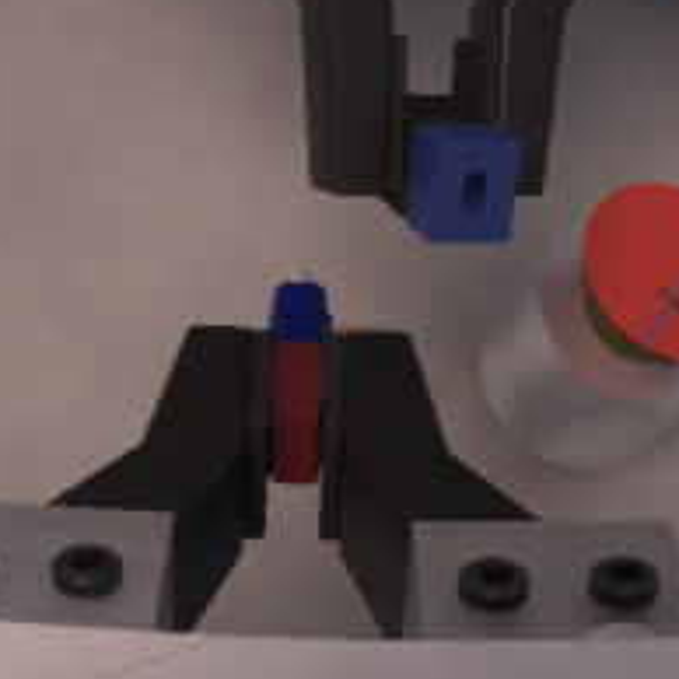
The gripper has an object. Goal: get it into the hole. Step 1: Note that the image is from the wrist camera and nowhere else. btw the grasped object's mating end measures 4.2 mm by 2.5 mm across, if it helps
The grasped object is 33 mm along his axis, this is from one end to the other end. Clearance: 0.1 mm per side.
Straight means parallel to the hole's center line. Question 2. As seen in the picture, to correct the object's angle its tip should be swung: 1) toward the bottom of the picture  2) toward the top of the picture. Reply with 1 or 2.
1
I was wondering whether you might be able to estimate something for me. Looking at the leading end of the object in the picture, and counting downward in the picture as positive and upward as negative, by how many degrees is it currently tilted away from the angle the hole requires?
-3.9°
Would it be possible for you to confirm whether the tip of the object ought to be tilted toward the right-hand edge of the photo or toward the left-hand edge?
It ought to be tilted toward the left-hand edge.
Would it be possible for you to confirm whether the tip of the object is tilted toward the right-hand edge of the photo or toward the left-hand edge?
It is tilted toward the right-hand edge.
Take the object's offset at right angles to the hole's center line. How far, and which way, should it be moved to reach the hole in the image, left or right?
18.8 mm right
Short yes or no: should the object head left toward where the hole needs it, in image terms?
No
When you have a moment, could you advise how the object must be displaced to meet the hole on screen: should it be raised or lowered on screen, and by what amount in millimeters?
Raised, 8.1 mm
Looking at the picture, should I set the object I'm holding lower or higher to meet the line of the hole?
higher
